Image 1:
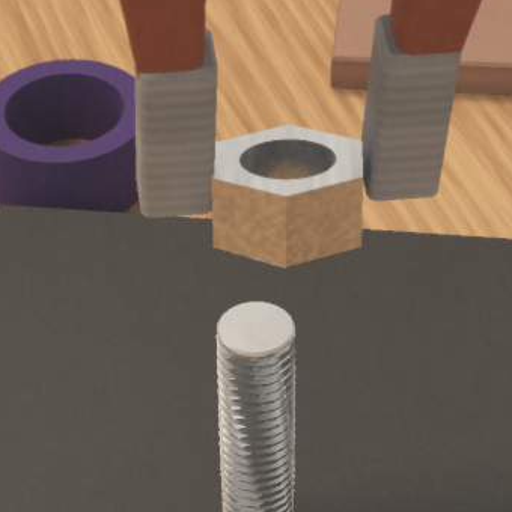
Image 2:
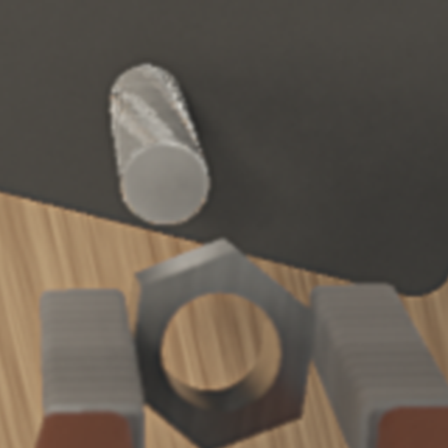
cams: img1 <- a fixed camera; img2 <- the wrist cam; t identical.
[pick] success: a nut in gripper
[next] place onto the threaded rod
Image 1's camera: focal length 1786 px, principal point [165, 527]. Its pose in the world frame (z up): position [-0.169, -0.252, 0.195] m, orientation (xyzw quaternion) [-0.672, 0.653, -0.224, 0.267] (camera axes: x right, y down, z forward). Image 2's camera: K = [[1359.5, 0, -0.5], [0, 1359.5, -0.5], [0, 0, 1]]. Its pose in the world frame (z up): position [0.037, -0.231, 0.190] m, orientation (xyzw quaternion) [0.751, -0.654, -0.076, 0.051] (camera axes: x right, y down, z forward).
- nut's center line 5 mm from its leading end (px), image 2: [215, 344]
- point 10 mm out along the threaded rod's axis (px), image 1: [254, 264]
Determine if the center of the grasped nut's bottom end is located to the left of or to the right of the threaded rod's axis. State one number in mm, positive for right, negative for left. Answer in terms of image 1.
+3.8
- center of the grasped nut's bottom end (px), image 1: [288, 230]
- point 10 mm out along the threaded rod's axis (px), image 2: [171, 213]
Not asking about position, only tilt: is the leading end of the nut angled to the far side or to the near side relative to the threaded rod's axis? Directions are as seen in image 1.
near side
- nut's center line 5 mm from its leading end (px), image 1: [287, 188]
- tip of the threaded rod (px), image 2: [165, 184]
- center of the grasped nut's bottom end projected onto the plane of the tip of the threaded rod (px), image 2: [189, 253]
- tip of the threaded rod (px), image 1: [255, 326]
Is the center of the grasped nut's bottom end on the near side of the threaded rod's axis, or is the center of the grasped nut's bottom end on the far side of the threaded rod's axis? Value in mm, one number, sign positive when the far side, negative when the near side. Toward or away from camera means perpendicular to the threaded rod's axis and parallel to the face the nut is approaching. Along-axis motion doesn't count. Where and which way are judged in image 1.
-7.6
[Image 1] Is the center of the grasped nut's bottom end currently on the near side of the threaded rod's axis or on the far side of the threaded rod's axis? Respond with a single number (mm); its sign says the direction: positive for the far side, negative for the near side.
-7.6
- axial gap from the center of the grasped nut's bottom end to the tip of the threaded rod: 21.4 mm
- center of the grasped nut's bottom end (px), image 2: [208, 334]
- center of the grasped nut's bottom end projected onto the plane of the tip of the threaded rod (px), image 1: [287, 370]
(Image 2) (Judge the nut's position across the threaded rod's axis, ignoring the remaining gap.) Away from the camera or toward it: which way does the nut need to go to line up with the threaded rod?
toward
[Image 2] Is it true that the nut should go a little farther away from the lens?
No
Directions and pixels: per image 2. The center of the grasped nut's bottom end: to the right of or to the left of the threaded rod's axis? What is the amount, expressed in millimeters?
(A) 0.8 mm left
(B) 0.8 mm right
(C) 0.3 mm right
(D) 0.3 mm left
B
